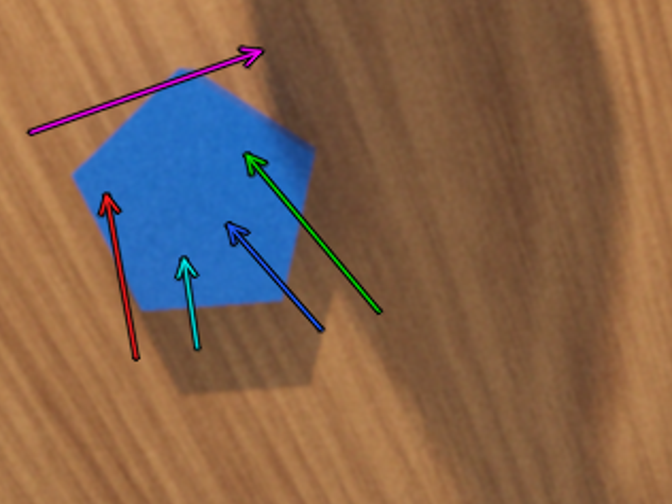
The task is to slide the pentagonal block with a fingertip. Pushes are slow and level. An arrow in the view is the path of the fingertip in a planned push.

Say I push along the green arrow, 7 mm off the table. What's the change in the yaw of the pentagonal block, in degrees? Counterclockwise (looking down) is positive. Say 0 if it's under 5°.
25
